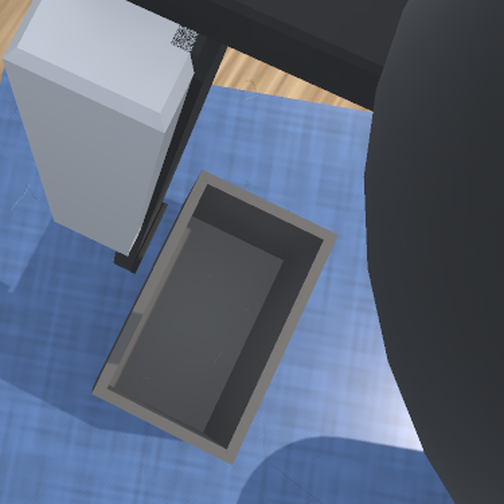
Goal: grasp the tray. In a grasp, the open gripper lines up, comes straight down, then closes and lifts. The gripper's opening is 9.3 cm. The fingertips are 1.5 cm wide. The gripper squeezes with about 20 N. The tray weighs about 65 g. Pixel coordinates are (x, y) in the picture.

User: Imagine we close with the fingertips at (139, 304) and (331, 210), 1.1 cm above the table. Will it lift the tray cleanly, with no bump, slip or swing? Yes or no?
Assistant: No
